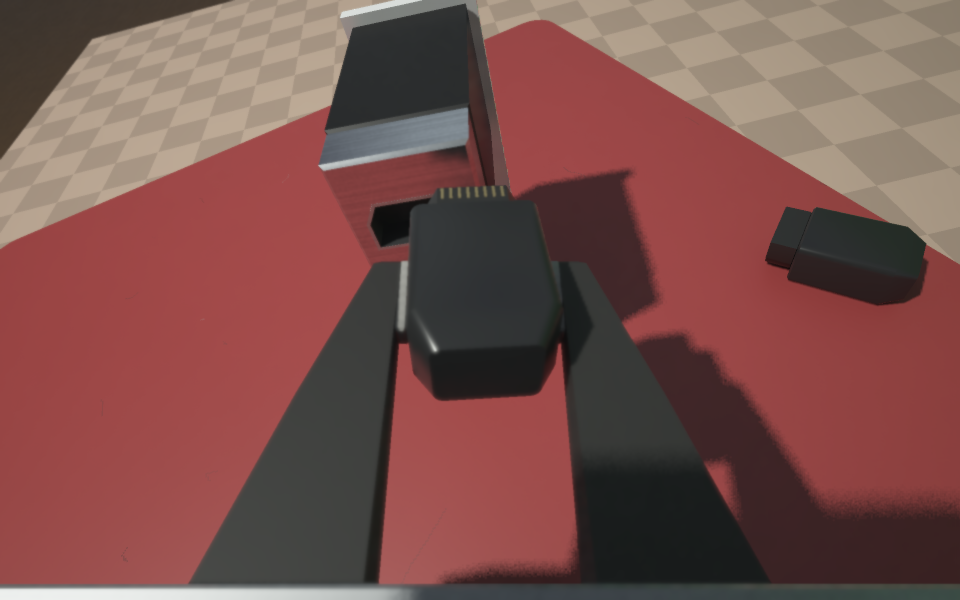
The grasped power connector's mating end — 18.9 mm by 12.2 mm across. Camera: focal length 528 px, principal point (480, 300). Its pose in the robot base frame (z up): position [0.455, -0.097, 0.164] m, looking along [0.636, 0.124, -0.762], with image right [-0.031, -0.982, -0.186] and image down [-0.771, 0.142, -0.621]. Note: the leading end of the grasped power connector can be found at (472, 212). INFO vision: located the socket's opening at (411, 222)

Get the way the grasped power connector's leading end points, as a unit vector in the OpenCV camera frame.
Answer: [-0.07, -0.69, 0.72]

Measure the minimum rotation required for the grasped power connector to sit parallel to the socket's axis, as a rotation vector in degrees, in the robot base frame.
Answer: [0, -6, -3]

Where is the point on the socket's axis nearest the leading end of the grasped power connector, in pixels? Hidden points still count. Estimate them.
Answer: (408, 261)

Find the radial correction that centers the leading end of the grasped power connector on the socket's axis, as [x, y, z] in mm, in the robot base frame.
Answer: [0.0, 16.4, -10.9]

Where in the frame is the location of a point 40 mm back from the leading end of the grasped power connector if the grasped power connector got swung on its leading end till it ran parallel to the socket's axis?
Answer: (477, 388)

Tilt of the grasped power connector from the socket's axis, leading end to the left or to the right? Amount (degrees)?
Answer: Left, 1°

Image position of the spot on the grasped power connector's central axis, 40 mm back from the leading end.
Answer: (487, 370)

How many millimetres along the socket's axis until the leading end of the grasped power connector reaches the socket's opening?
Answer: 13 mm

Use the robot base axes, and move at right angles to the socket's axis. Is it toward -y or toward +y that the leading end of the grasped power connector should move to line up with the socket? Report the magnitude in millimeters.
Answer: +y, 16 mm

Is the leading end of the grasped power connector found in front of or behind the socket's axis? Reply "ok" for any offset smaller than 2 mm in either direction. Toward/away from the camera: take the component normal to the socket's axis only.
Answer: In front

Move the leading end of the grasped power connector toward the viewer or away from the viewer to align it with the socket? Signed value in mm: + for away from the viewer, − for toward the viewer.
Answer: 15

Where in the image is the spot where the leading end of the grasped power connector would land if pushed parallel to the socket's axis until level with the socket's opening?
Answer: (470, 173)

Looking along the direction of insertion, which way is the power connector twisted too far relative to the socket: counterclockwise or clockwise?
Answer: clockwise

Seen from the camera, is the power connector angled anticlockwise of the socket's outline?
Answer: No

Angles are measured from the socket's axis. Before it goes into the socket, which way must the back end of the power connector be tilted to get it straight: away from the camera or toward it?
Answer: The back end must be tilted 7° away from the camera.
